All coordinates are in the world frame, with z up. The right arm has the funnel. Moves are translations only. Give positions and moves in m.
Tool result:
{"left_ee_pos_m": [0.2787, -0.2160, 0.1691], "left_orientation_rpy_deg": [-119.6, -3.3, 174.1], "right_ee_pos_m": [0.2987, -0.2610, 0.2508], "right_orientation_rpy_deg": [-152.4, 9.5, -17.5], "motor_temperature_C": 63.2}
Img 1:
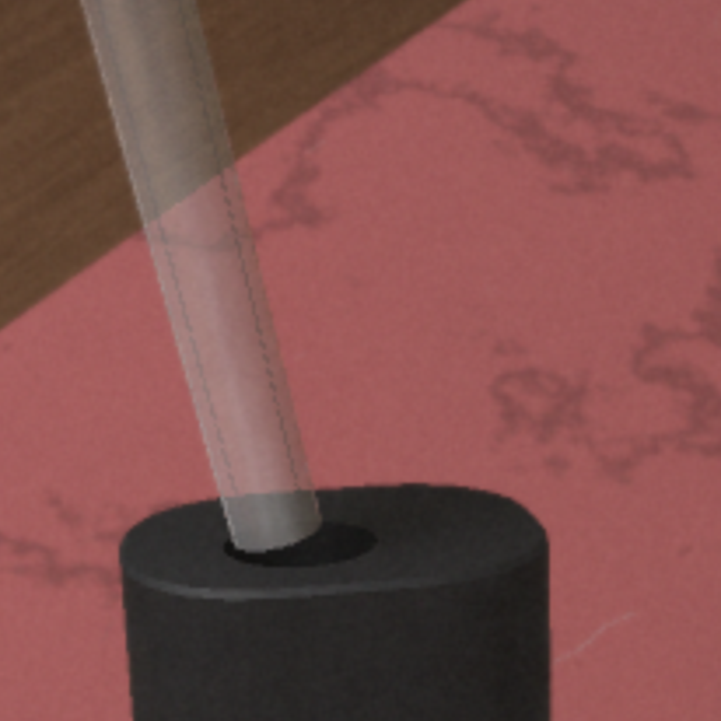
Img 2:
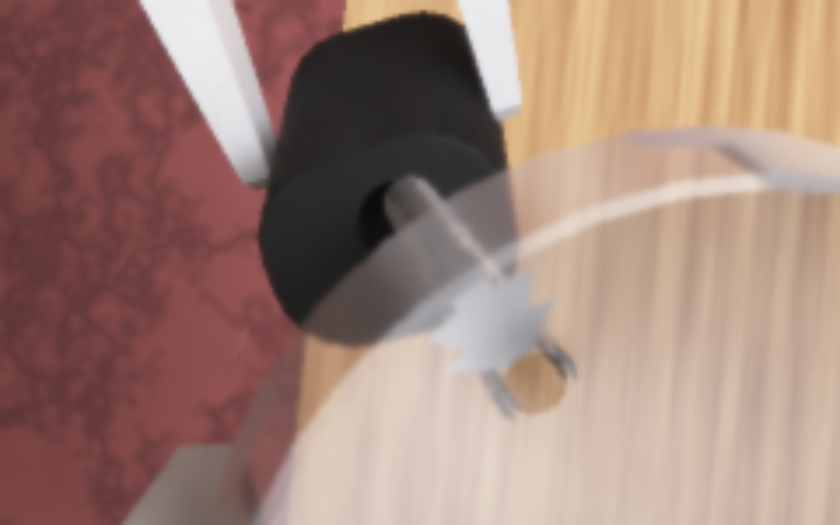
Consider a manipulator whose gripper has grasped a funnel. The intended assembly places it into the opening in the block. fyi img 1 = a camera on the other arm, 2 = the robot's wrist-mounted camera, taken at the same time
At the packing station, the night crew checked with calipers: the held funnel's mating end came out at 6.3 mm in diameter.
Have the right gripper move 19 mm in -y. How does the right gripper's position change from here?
[0.0000, -0.0190, 0.0000]
